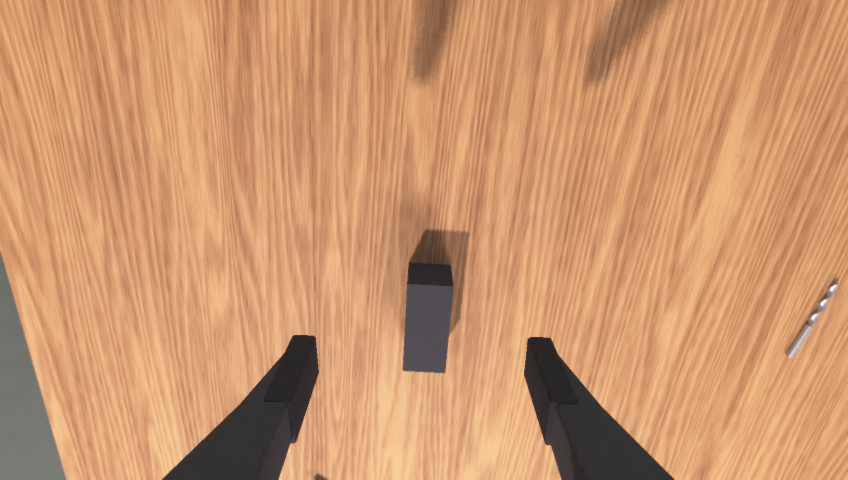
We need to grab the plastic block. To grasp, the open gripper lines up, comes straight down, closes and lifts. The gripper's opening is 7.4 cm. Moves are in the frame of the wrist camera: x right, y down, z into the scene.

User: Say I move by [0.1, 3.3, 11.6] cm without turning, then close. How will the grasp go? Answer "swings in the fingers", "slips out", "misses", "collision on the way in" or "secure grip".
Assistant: secure grip

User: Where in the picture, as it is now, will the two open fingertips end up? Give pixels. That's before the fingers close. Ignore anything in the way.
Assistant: [362, 362] and [485, 363]

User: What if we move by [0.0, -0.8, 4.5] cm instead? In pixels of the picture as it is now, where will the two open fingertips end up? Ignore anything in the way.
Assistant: [340, 313] and [503, 314]

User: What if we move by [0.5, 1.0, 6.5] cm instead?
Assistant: [357, 342] and [506, 343]

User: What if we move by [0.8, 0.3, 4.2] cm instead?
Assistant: [356, 338] and [522, 339]

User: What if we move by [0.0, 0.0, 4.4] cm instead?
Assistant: [339, 330] and [504, 332]

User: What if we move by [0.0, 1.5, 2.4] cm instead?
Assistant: [331, 377] and [512, 379]

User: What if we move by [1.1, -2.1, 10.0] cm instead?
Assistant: [377, 274] and [506, 276]

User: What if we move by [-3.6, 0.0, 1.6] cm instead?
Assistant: [235, 344] and [425, 346]

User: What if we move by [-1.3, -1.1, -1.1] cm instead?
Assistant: [272, 330] and [493, 331]
